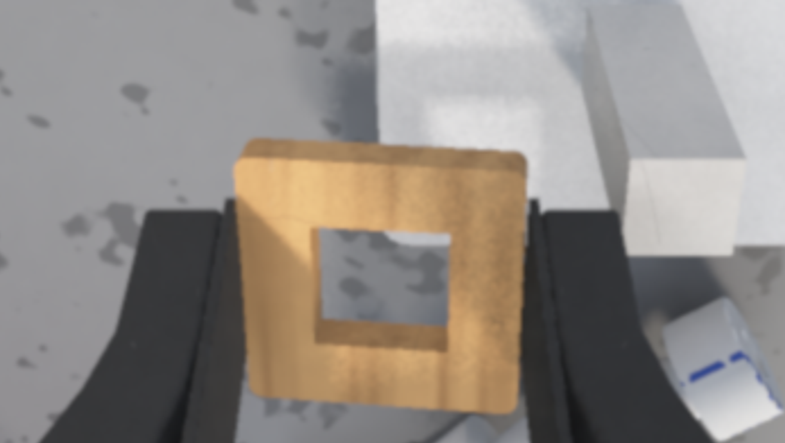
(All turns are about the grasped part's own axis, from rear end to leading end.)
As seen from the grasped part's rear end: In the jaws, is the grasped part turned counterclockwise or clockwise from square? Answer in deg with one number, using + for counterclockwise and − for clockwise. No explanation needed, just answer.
0
